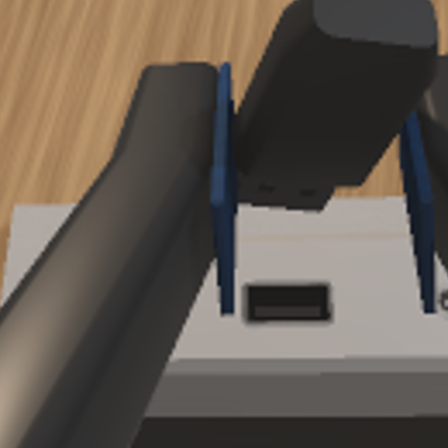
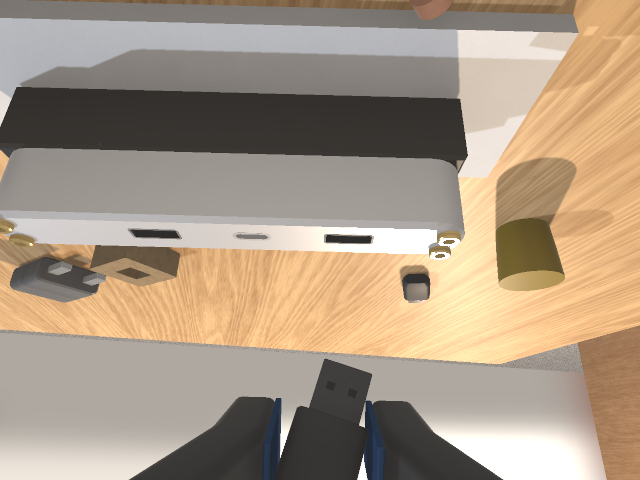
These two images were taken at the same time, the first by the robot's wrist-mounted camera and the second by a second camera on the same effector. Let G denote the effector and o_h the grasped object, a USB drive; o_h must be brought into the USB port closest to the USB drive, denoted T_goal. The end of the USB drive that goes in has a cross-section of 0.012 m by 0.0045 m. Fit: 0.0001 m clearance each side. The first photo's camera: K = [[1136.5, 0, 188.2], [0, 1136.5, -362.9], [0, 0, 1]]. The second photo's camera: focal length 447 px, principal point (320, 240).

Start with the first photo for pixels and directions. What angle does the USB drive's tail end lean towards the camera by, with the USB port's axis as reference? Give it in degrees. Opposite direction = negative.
3

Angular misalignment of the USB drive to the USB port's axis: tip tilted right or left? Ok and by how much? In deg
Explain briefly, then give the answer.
Tip at (275, 191)
30 mm back along its center line: (338, 80)
If it were straight, that would be at (261, 72)
The difference has a component of 75.2 px right
At about 8.92 px/mm, that's 75.2 / 8.92 = 8.4 mm
Its tail end leans asin(8.4 / 30) = 16° that way, so its tip points left
Answer: Left, 16°

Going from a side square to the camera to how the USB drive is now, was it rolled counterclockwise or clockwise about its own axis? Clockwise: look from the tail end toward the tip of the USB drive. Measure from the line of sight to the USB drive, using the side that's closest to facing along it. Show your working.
Across its tip, its midline runs from (230, 186) to (320, 195)
Square to the camera, that would run from (236, 163) to (315, 219)
So it's rolled about 31° counterclockwise
Answer: Counterclockwise

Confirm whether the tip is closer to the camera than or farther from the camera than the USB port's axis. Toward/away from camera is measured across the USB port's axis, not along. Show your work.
The first photo: tip at (275, 191), USB port at (287, 303)
The second photo: tip at (347, 367), USB port at (348, 239)
Let g be the gap along the axis, d the offset away from the first photo's camera, and s the offset to the right in the first photo
s ≈ 0.3 mm
In the first photo it looks 12.5 mm out along the axis: 0.33 g + 0.94 d = 12.5
In the second photo it looks 31.1 mm out along the axis: 0.91 g + 0.42 d + 0.01 s = 31.1
Solving: g = 33.5 mm, d = 1.6 mm
Answer: Farther

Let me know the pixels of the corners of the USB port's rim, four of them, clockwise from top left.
(245, 286), (328, 285), (330, 320), (246, 321)

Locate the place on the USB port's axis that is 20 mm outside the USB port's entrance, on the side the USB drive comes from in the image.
(280, 247)

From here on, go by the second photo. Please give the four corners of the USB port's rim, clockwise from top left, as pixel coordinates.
(326, 234), (372, 236), (370, 243), (325, 242)

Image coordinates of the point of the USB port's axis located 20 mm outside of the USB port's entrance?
(348, 311)

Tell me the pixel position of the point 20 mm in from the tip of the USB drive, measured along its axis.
(322, 454)

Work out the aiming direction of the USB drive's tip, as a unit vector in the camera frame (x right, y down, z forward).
[0.31, -0.85, 0.42]

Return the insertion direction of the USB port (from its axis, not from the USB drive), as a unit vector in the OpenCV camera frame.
[0.03, -0.91, 0.42]

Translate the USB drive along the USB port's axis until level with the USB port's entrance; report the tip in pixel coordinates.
(347, 241)

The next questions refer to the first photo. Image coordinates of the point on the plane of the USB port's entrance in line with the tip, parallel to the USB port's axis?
(287, 292)

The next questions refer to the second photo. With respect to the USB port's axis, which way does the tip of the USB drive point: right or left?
Right

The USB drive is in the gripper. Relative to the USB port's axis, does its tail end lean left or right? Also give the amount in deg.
Left, 16°
